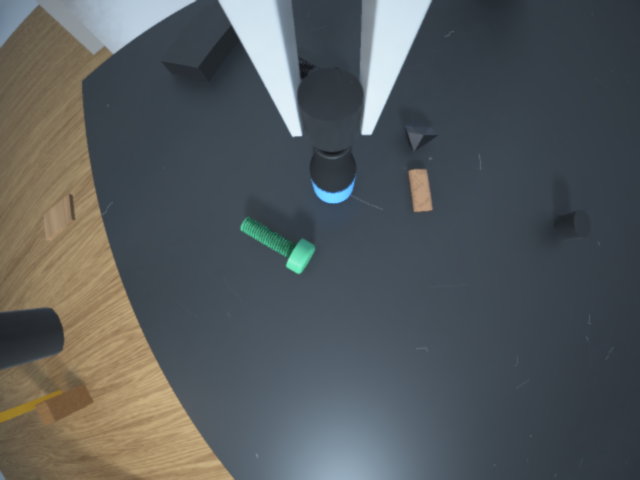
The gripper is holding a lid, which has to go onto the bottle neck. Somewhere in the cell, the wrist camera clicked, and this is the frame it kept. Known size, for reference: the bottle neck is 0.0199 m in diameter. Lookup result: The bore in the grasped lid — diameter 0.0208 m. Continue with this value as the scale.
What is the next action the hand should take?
It's lined up and straight, so push it straight on.
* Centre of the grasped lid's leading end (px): [331, 127]
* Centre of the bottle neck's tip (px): [332, 139]
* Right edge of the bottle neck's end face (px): [352, 139]
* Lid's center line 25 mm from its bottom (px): [330, 97]
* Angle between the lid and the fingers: 15°
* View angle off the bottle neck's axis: 25°
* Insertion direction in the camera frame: [0.04, 0.09, 1.00]
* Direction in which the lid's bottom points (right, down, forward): [0.05, 0.09, 0.99]
